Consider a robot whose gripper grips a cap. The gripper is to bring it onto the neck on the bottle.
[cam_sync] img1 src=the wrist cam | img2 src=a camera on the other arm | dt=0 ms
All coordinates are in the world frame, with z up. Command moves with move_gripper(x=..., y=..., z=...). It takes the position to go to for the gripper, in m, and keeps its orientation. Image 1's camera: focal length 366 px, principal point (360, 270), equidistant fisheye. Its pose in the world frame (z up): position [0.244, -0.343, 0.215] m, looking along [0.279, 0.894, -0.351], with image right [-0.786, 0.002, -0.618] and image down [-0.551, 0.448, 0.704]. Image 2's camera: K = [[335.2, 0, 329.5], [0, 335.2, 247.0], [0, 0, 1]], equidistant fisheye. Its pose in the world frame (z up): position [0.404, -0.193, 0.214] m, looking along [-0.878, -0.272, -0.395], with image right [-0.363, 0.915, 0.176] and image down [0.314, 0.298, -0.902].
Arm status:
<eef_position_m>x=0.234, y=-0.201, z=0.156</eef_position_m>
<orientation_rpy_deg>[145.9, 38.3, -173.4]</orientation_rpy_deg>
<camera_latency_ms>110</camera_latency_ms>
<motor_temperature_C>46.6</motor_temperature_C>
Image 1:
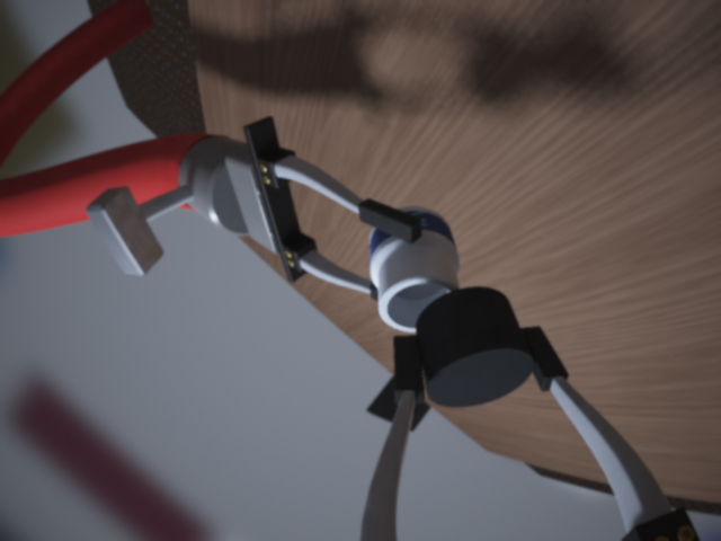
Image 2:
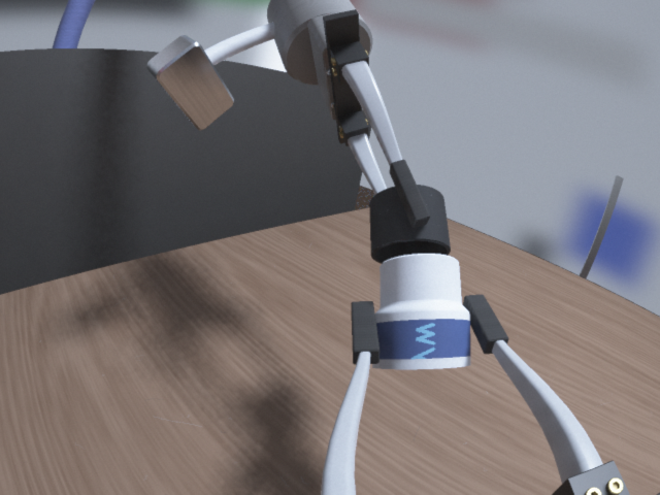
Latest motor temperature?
46.6 C
